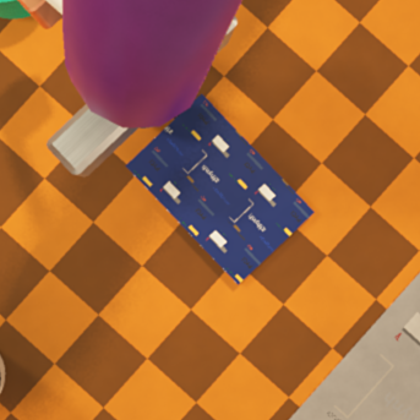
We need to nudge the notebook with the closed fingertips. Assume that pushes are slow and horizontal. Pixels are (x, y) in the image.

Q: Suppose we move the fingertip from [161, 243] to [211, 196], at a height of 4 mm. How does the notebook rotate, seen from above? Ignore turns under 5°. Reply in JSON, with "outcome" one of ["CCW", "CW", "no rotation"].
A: {"outcome": "no rotation"}
